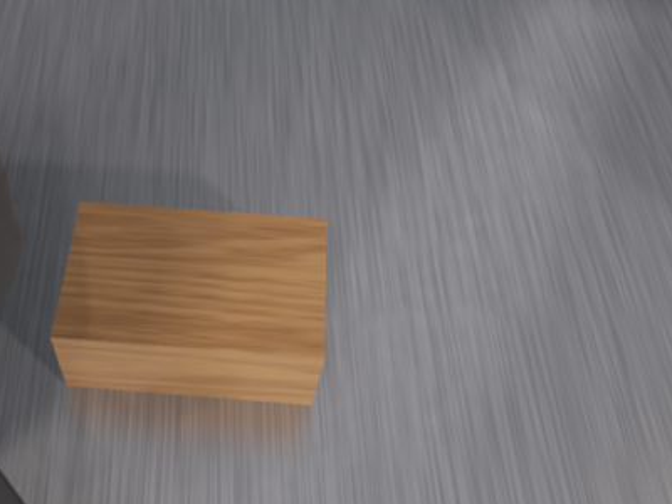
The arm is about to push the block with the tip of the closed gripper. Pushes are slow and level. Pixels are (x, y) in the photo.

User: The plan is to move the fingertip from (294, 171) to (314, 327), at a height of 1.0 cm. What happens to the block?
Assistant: It slides, and turns clockwise by about 40° (seen from above).
